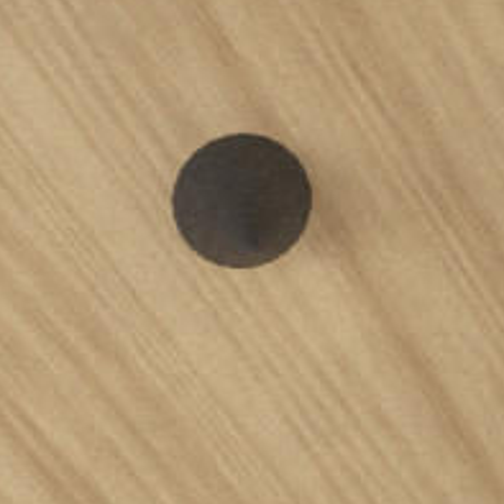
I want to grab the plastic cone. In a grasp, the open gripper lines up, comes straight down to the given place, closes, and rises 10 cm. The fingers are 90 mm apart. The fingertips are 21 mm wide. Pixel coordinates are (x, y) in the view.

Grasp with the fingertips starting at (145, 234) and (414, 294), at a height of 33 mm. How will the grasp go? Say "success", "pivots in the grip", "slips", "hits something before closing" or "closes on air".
success
